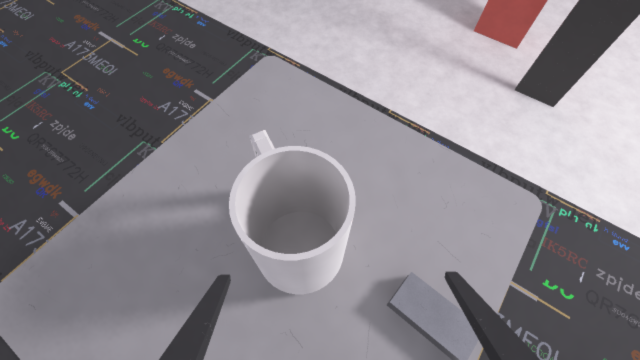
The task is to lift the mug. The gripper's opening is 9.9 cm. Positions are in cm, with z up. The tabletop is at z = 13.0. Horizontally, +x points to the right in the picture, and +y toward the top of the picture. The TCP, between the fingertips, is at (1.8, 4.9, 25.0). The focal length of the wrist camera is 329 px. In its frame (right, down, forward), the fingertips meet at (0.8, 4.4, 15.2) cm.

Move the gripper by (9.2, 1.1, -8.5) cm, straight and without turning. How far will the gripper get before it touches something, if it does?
All the way

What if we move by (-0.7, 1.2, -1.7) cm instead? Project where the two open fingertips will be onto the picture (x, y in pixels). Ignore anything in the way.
(227, 261) and (415, 259)

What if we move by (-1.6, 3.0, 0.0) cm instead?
(207, 216) and (403, 214)

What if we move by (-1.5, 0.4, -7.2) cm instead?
(233, 296) and (383, 294)

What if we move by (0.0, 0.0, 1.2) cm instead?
(223, 271) and (454, 268)

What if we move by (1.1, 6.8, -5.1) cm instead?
(275, 194) and (417, 192)

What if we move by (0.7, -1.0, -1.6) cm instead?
(249, 305) and (451, 301)

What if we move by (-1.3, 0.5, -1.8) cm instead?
(214, 275) and (406, 273)
